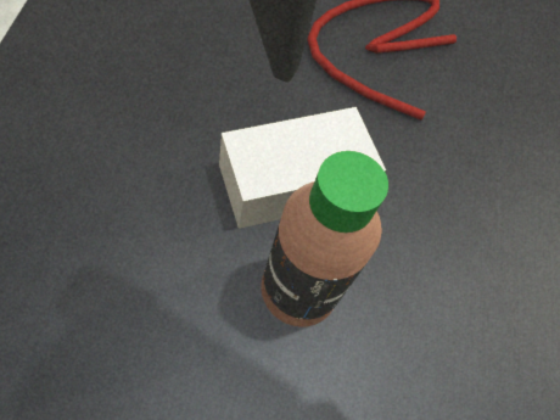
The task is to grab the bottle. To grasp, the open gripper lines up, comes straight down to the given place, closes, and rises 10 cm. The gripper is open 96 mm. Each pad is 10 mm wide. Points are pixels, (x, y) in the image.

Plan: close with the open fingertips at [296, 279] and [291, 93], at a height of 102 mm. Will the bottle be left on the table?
Yes.
